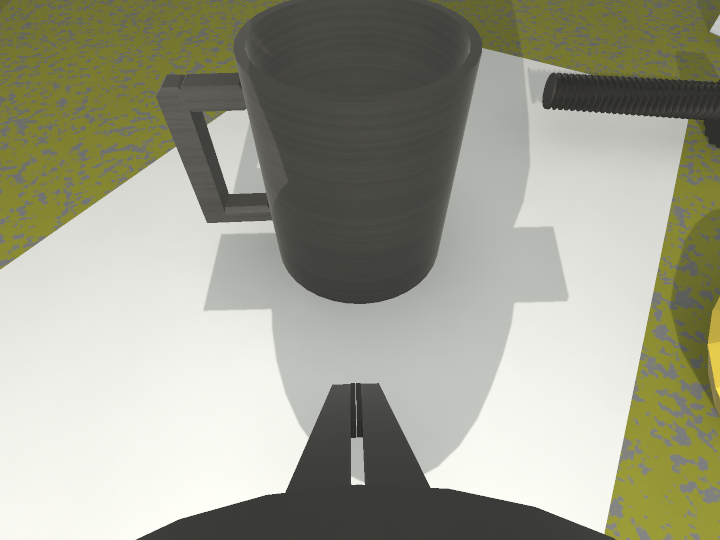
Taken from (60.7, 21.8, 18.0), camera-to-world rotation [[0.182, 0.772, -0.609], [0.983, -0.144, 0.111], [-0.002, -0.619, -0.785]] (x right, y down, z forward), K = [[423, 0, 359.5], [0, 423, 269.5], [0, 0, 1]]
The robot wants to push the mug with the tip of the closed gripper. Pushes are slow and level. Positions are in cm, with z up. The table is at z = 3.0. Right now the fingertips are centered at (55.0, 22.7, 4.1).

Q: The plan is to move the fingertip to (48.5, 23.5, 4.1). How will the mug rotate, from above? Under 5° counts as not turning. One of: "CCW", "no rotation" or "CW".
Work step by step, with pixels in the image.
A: The push goes from (355, 390) to (345, 245).
In the image, it goes mostly up.
The center of mass is at (343, 172). Projected to the push's height, it's at (345, 222).
The push's line passes through the center of mass.
Pushing up, through the center of mass, slides it with almost no turn.
Answer: no rotation

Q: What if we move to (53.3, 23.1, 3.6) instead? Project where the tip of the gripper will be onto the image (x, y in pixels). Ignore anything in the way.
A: (357, 351)
